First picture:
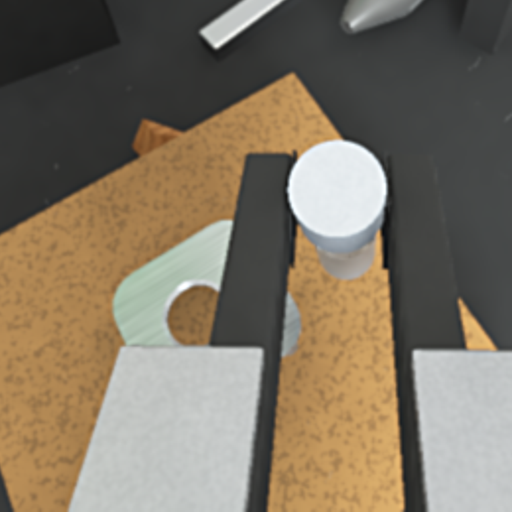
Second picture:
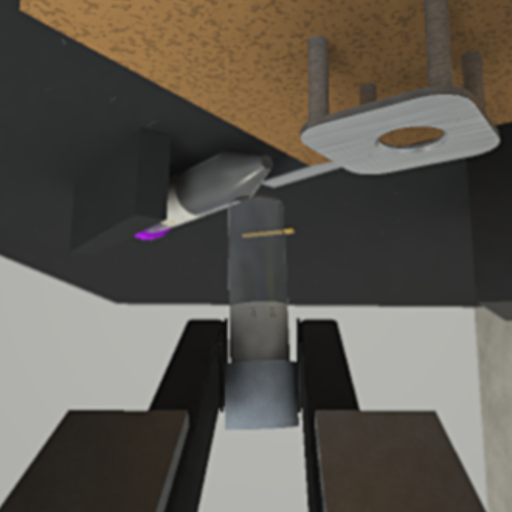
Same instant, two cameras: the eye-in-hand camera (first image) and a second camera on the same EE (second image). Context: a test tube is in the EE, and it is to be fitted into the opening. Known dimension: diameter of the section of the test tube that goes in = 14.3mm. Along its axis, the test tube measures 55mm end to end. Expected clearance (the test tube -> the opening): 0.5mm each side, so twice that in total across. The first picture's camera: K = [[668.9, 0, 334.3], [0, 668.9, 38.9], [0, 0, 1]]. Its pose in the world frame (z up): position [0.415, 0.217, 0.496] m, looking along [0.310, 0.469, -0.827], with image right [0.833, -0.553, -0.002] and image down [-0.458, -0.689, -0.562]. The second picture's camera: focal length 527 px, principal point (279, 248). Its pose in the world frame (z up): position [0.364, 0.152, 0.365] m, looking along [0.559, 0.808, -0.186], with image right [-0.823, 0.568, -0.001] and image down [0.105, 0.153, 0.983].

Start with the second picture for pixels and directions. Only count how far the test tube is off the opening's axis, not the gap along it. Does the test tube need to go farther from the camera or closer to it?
Closer to the camera, by 9.3 mm.

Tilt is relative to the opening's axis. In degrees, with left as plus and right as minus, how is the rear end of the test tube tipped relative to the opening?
-3°

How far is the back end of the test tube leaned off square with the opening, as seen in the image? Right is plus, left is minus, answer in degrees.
3°

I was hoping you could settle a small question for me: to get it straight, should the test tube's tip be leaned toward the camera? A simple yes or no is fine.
Yes

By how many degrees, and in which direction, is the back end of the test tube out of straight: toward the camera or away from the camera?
5°, toward the camera
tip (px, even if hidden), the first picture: (346, 250)
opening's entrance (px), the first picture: (196, 314)
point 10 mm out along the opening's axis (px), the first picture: (189, 304)
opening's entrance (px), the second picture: (411, 141)
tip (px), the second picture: (255, 204)
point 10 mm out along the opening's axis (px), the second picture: (413, 180)
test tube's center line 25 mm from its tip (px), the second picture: (258, 298)
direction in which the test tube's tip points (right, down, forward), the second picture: [-0.04, -0.96, 0.28]
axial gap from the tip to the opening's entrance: 12.0 mm
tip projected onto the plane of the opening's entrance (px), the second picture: (256, 160)
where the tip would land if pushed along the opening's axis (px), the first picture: (345, 264)
